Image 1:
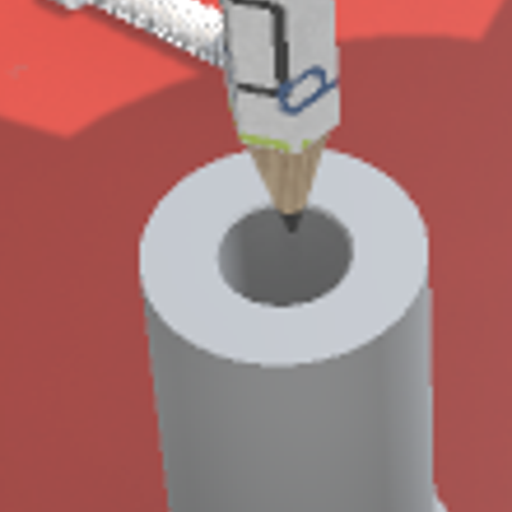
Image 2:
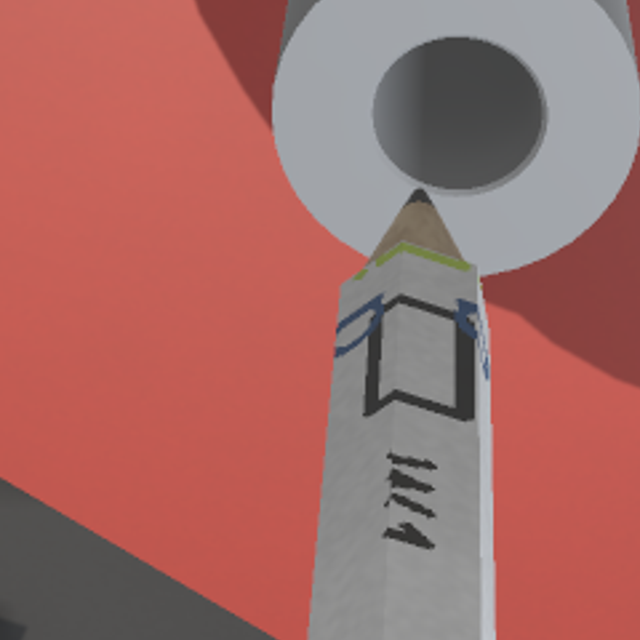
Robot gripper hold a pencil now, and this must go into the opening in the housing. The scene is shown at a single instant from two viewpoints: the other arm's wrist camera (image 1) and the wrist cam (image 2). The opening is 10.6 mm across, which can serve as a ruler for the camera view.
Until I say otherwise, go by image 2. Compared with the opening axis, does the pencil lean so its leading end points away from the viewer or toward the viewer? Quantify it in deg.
0 deg
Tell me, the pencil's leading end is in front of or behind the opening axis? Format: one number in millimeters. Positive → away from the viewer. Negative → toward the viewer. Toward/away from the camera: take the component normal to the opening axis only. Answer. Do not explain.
2
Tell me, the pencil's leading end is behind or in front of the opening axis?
Behind
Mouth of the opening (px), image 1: (283, 252)
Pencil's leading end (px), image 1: (292, 229)
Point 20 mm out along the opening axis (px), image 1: (271, 76)
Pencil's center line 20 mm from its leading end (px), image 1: (279, 47)
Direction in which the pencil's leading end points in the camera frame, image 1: [0.02, 0.62, 0.79]
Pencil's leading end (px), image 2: (419, 194)
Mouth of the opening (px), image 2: (457, 116)
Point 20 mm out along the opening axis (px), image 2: (456, 281)
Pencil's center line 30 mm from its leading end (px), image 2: (409, 491)
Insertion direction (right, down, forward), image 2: [-0.04, -0.41, 0.91]
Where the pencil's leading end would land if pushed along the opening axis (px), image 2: (421, 147)
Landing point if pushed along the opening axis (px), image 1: (295, 280)
